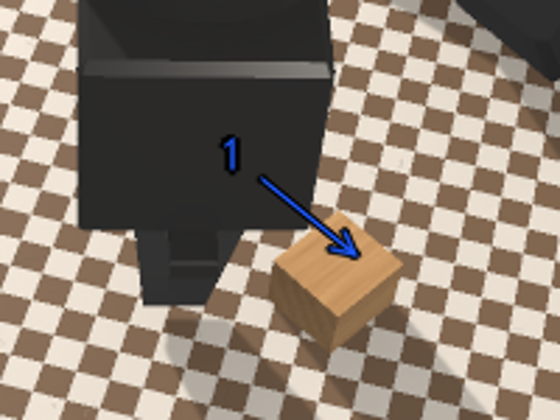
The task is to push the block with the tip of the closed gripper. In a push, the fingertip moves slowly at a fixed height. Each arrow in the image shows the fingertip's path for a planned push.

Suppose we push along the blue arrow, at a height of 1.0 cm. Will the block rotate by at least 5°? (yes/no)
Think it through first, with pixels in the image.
The push goes from (261, 179) to (354, 254).
In the image, it goes mostly right.
The center of mass is at (334, 281).
The push's line passes above the center of mass.
Pushing right, above the center of mass, turns it clockwise.
Answer: yes
